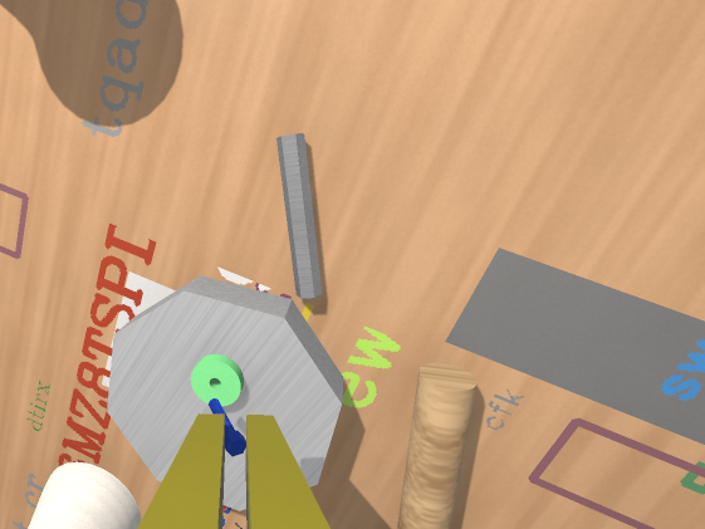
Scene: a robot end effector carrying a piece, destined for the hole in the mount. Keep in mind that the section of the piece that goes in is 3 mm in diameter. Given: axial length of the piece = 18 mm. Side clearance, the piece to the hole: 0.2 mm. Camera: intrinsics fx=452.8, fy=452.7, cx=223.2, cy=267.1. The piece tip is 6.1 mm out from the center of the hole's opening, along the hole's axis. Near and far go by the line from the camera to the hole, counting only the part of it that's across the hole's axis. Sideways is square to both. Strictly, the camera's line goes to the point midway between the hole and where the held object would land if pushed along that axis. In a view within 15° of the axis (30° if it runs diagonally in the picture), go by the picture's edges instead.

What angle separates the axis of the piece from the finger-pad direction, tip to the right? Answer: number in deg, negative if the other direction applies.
-20

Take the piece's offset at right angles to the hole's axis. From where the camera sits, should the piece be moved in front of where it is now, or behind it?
in front

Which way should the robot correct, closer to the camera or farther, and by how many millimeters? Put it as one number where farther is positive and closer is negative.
-1.2 mm

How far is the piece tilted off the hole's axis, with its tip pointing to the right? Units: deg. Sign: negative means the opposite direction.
-31

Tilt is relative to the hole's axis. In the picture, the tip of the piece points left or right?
left
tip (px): (213, 402)
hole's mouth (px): (215, 383)
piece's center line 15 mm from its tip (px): (232, 438)
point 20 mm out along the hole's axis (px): (190, 427)
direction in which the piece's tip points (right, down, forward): [-0.31, -0.29, 0.90]
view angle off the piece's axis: 38°
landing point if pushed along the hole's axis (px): (220, 390)
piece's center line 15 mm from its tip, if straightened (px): (194, 438)
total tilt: 35°
